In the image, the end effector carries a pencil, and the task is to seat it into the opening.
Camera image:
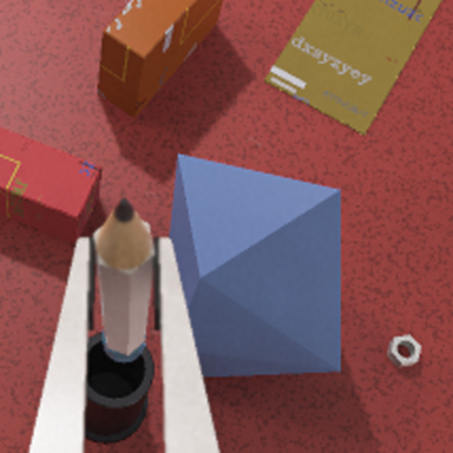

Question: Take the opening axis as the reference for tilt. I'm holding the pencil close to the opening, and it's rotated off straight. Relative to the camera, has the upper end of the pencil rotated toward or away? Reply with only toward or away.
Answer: toward

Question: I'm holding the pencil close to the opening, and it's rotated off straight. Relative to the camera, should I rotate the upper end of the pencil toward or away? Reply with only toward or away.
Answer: away

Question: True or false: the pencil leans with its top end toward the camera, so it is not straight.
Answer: True

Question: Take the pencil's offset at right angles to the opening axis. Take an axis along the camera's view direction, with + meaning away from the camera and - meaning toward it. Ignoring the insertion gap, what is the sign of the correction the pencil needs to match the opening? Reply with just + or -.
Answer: +

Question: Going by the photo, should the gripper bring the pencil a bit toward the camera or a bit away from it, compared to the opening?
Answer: A bit away from the camera, 3 mm.

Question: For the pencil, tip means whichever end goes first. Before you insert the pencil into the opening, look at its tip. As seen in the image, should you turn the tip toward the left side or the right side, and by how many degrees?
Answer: The left side, 3 degrees

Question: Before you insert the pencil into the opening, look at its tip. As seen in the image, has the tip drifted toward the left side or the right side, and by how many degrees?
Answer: The right side, 3 degrees
